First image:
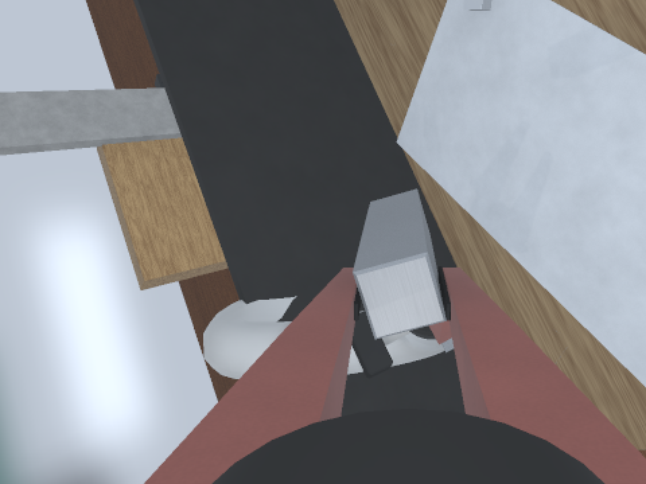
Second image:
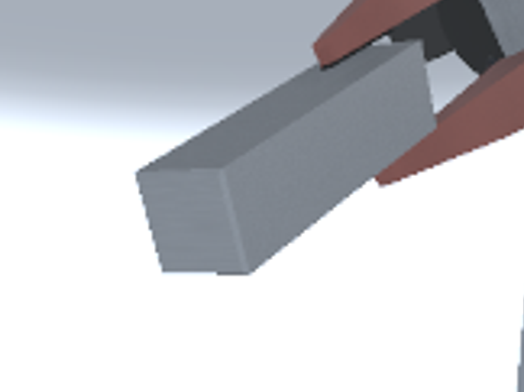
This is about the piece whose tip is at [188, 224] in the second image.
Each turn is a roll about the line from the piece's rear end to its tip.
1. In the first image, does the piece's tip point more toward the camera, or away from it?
Away

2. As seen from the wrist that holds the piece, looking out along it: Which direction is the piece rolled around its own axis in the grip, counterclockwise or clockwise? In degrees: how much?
Counterclockwise, 16°

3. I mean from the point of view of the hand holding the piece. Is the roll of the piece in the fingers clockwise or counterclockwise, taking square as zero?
Counterclockwise

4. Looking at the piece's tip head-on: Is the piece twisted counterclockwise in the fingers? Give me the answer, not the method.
No

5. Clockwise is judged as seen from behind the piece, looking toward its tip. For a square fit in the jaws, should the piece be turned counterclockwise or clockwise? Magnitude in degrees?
Clockwise, 16°
